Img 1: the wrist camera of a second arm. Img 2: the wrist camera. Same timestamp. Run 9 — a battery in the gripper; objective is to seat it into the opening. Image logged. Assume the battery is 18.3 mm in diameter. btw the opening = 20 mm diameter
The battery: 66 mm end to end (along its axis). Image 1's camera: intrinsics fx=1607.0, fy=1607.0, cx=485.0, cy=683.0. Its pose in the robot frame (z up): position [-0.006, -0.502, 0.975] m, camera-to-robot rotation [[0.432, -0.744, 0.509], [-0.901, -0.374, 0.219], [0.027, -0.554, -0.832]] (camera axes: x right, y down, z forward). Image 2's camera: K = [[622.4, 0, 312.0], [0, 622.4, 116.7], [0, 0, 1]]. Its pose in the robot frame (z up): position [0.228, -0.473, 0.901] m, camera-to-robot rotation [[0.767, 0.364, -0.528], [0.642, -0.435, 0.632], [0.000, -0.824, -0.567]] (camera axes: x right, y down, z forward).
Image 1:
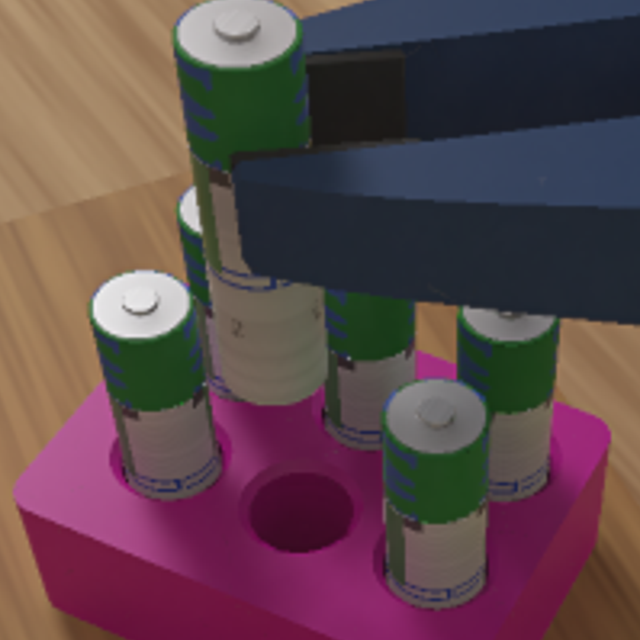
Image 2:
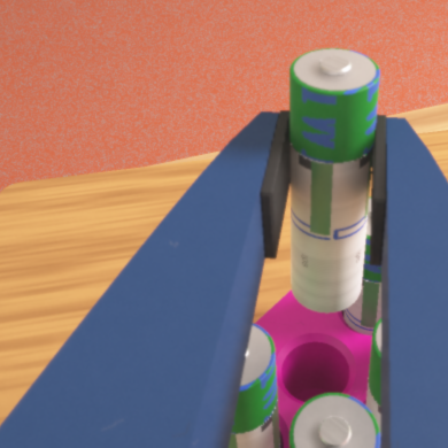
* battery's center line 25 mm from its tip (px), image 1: (262, 255)
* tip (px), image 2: (326, 284)
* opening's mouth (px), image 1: (300, 505)
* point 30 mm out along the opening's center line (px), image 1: (289, 394)
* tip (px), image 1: (275, 369)
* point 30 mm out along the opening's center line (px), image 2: (315, 299)
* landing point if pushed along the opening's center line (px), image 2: (324, 362)
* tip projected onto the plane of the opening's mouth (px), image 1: (290, 496)

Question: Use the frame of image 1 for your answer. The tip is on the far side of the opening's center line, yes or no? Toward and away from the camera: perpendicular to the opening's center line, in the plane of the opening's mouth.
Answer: yes

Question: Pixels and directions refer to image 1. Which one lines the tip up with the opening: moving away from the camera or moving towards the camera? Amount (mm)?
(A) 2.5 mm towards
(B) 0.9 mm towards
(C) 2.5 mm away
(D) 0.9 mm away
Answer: A
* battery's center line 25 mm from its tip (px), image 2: (328, 214)

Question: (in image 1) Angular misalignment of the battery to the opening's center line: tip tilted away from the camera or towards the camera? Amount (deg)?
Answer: 1° towards

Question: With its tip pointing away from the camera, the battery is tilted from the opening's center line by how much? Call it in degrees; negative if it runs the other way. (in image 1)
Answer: -1

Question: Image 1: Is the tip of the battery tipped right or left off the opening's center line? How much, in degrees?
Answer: 0°
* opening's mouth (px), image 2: (315, 367)
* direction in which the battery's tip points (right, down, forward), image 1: [-0.02, 0.57, 0.82]

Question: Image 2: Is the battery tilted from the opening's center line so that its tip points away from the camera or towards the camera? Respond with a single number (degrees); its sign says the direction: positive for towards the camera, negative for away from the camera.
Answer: 0
